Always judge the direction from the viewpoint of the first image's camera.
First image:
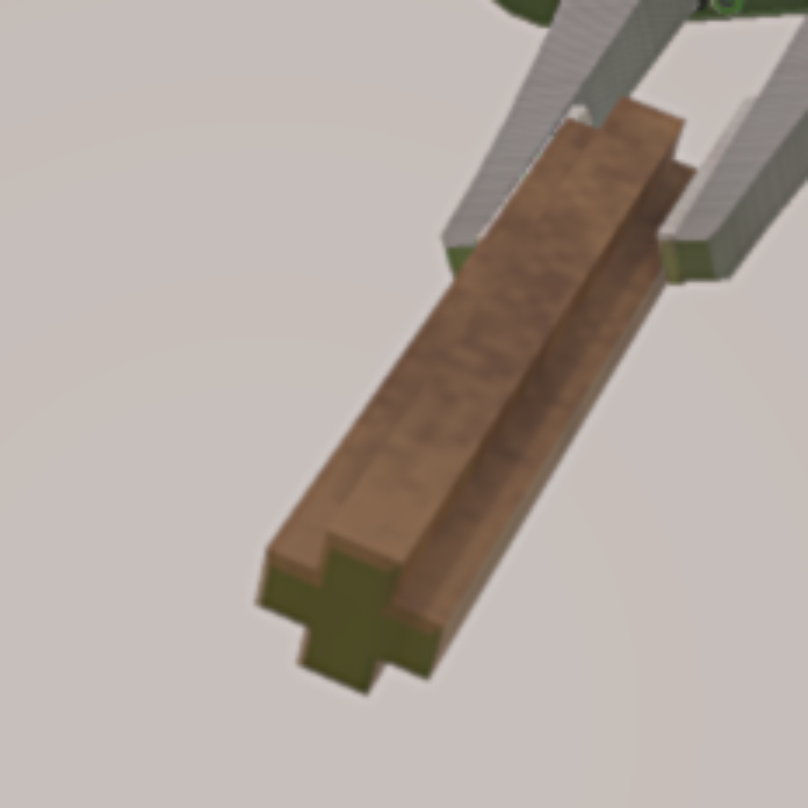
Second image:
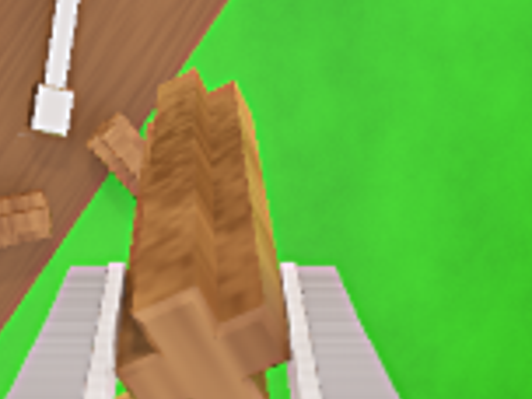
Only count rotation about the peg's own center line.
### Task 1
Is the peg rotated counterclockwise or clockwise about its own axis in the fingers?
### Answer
Clockwise
